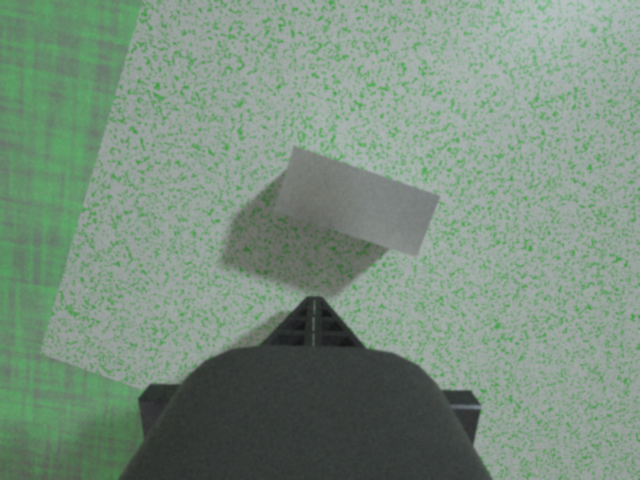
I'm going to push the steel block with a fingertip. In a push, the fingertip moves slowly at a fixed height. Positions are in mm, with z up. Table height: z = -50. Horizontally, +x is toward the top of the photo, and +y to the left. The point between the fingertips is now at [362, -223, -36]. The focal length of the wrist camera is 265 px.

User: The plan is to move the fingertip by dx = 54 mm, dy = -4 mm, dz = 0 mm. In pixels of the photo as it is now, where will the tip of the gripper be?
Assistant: [322, 202]

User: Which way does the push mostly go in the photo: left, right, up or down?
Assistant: up

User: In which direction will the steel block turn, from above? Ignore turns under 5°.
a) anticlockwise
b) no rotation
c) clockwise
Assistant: c
